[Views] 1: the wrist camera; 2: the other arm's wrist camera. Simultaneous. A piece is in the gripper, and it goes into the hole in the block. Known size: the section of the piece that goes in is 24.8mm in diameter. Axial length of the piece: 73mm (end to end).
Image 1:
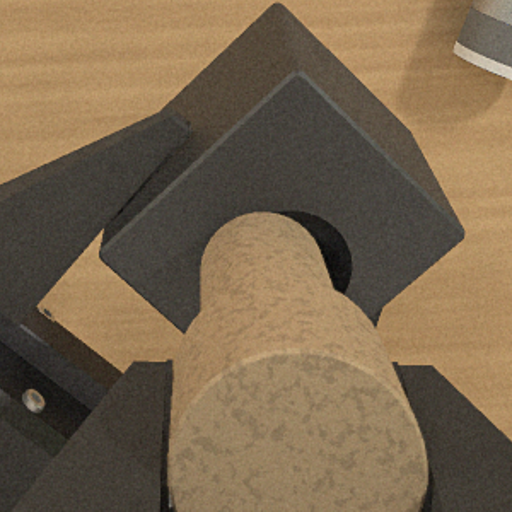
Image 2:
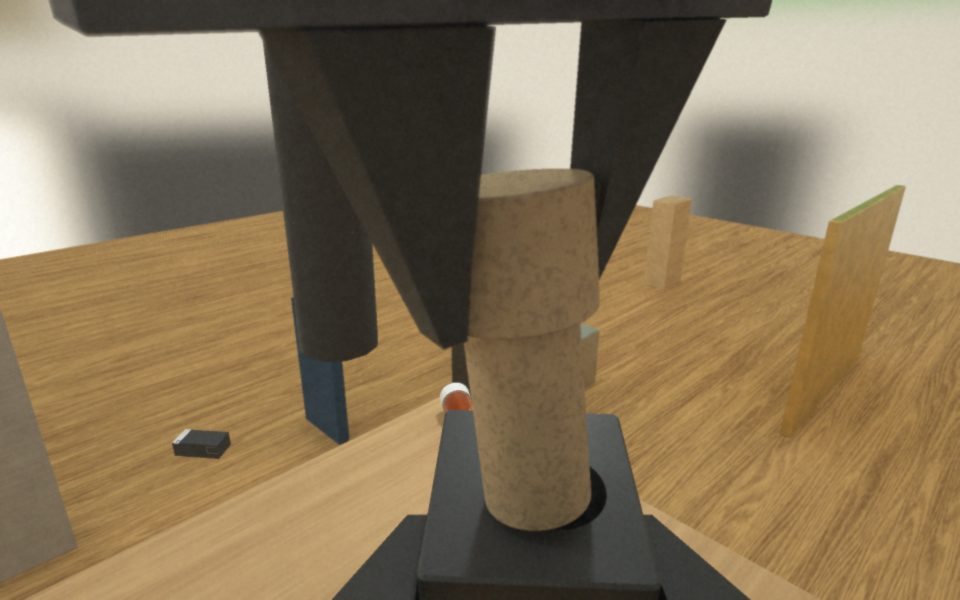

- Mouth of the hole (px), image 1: [289, 268]
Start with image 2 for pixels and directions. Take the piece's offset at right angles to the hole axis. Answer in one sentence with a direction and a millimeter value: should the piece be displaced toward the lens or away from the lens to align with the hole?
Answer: It should be displaced 4.2 mm away from the lens.
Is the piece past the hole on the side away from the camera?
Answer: No
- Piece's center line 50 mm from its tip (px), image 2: [517, 292]
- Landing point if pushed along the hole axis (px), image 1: [261, 267]
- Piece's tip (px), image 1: [262, 272]
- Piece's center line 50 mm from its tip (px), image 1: [283, 391]
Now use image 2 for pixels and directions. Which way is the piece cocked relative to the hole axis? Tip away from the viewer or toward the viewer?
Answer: Toward
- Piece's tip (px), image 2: [537, 493]
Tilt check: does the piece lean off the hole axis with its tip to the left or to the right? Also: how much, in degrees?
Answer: Right, 7.2 degrees
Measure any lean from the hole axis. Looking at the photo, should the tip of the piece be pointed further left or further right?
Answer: It should be pointed further left.
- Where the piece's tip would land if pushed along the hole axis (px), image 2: [537, 499]
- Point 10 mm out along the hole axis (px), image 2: [555, 456]
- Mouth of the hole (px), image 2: [553, 488]
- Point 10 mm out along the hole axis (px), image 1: [294, 294]
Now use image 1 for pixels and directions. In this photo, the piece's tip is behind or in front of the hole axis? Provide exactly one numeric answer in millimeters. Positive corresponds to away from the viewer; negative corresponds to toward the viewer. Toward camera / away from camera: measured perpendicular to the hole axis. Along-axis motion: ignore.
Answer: -1.0
